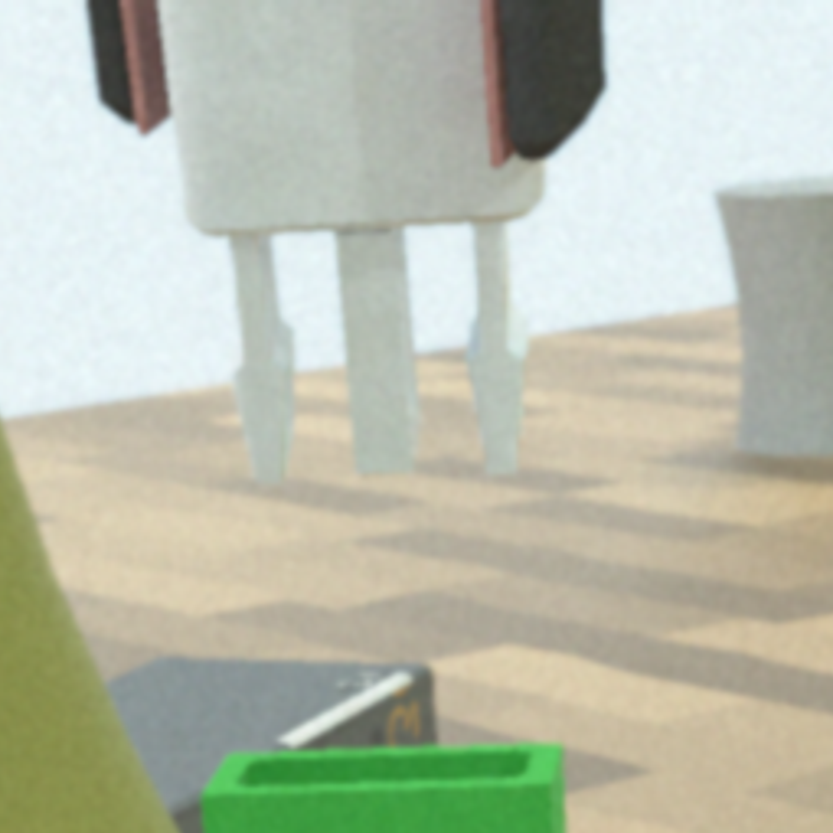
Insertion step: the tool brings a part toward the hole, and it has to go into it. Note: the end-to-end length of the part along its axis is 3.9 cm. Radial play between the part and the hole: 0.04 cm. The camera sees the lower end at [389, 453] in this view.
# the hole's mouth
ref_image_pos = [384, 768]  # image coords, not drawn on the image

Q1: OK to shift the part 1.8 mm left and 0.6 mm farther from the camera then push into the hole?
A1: No. Swing the part's rear end 18 deg farther from the camera, pivoting on its lower end. Then make that move, and guide it straight in.
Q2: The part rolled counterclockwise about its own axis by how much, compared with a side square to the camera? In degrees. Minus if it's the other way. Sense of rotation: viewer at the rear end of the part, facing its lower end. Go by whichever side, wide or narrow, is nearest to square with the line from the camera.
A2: -6
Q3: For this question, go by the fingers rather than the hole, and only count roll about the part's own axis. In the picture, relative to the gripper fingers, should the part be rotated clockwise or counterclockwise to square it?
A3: It should be rotated clockwise.
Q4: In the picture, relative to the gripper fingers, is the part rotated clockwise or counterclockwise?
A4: It's rotated counterclockwise.
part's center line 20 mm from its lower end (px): [366, 195]
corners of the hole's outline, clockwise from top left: [250, 759], [533, 749], [524, 777], [232, 787]
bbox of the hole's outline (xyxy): [232, 749, 533, 787]
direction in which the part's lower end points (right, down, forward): [0.10, 0.82, 0.57]
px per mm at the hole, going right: 13.2
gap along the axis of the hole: 23.8 mm
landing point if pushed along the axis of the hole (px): [408, 768]
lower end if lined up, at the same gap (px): [364, 454]
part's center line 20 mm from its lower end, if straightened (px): [371, 174]
